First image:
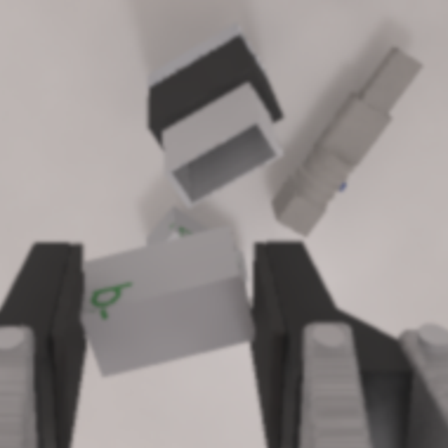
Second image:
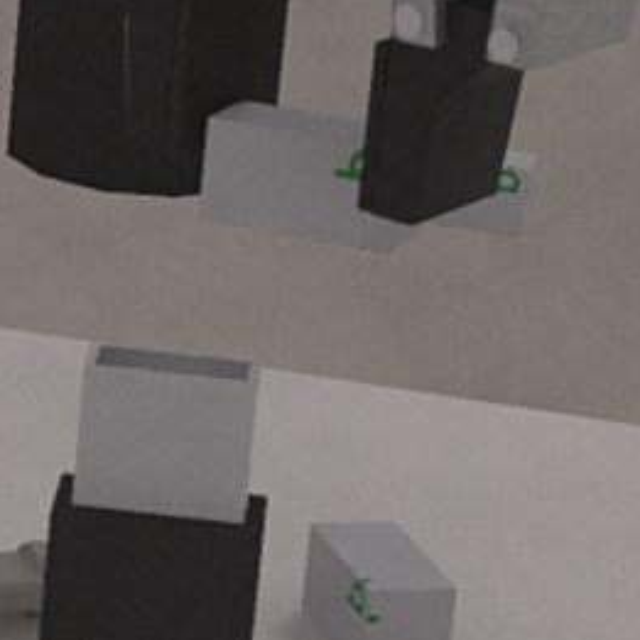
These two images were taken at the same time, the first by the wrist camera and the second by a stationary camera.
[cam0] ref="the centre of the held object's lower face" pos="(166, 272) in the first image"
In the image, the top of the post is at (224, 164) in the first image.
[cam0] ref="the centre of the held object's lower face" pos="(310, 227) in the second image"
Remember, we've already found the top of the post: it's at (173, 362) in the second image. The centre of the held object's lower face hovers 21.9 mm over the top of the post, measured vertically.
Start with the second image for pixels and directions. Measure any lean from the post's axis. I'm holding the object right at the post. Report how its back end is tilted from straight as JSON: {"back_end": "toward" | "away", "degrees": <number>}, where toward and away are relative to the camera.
{"back_end": "away", "degrees": 3}
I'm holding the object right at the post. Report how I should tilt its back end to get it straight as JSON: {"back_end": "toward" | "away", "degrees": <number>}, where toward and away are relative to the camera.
{"back_end": "toward", "degrees": 3}
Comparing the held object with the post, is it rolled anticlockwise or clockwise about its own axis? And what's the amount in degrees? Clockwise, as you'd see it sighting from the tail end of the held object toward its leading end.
Clockwise, 17°
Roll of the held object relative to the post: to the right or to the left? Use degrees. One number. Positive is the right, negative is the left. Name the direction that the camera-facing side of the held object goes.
-17
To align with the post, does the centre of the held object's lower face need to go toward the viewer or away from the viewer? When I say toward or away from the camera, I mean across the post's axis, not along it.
Toward
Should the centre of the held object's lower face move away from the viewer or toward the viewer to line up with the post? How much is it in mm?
Toward, 3 mm
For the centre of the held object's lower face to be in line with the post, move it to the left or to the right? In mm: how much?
Left, 18 mm
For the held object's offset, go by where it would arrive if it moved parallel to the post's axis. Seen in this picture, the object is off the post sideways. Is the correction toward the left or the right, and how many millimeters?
Toward the left, 18 mm
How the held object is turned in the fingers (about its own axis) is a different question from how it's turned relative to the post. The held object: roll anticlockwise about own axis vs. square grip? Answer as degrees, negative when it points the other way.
14
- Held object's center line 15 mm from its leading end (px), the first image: (169, 326)
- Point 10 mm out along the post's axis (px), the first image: (228, 186)
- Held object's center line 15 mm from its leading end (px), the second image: (321, 126)
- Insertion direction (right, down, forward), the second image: [-0.06, 0.95, 0.32]
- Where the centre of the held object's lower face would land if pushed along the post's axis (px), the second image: (295, 368)
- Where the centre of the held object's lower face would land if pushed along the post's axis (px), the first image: (165, 212)
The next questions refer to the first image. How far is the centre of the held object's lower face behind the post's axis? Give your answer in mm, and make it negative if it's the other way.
11
